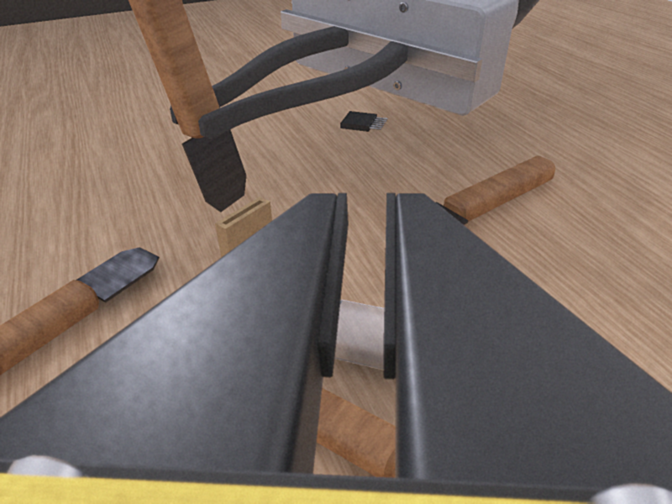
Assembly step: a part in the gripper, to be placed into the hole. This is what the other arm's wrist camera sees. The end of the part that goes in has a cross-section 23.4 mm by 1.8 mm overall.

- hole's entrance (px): [243, 212]
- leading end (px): [232, 203]
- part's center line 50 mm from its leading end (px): [192, 97]
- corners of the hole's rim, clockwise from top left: [221, 222], [259, 200], [263, 201], [225, 224]
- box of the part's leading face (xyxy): [219, 195, 244, 212]
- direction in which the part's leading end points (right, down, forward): [0.21, 0.79, 0.58]
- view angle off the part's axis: 62°
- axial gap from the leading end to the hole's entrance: 10.9 mm

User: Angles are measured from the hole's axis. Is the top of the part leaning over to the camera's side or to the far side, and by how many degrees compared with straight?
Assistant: To the far side, 3 degrees.

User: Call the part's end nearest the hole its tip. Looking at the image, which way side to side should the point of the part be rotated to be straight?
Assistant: Left

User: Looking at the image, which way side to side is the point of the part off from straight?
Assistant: Right

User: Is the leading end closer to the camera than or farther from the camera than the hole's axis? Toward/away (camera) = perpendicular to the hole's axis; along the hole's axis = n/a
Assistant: closer

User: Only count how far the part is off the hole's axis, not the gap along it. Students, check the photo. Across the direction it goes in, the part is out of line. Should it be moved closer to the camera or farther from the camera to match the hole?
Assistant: Farther

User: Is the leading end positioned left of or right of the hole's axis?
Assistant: left

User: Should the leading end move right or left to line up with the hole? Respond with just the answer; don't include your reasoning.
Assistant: right
